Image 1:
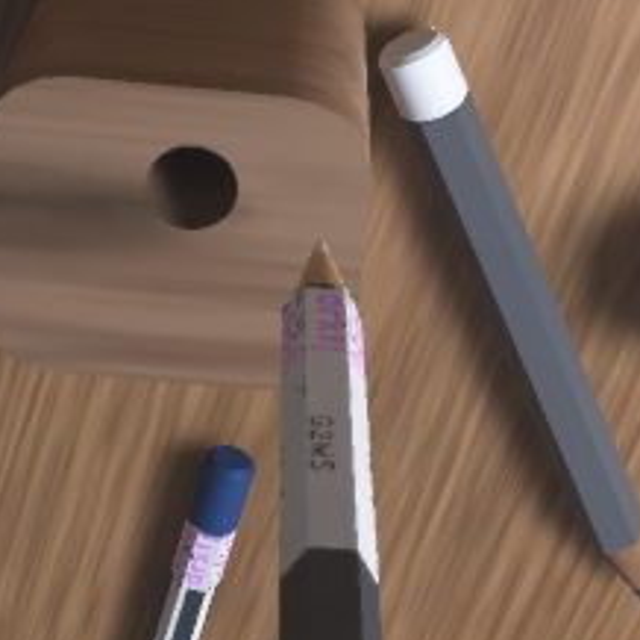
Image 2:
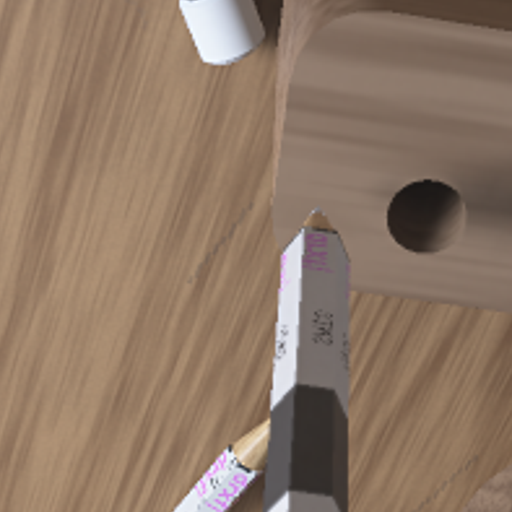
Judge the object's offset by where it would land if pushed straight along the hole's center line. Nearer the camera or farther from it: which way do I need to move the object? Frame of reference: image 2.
Farther from it.
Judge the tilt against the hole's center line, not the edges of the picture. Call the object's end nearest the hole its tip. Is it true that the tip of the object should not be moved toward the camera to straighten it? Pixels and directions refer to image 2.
No
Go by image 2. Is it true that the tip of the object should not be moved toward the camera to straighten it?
No
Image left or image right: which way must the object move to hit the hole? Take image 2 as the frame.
Image right
